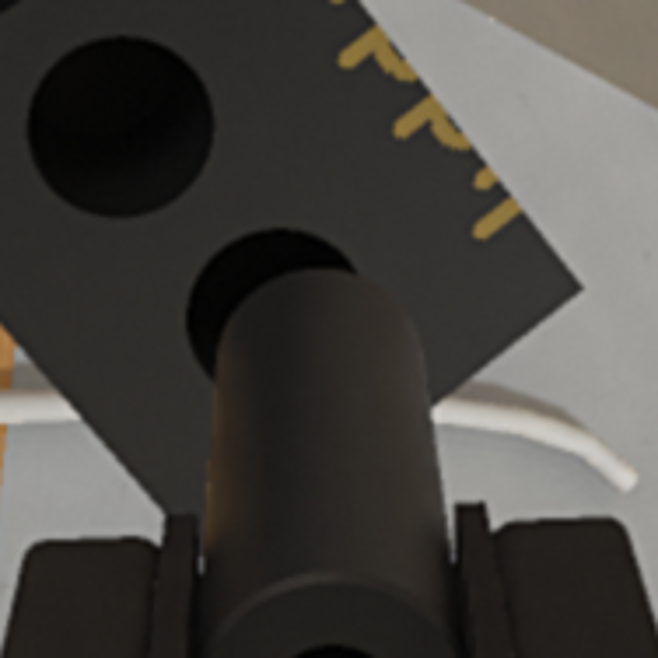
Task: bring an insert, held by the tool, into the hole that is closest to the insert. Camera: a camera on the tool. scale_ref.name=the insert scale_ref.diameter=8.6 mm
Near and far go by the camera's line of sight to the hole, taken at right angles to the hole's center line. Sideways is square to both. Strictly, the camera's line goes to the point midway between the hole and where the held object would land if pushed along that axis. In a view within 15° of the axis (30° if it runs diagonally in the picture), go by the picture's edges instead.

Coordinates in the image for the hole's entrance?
[276, 316]
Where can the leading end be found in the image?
[320, 368]
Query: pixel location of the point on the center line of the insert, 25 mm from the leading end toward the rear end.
[329, 615]
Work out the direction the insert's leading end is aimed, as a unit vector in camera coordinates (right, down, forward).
[-0.05, -0.24, 0.97]
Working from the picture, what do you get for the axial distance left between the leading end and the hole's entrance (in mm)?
20.8 mm
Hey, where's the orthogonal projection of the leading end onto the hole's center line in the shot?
[342, 461]
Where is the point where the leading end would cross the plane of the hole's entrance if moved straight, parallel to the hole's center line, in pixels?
[257, 235]
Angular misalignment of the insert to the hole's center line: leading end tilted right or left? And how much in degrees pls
Right, 7°
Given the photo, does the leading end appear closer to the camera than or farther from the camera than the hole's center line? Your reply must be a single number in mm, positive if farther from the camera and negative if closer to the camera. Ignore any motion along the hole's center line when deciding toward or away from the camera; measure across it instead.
-4.1
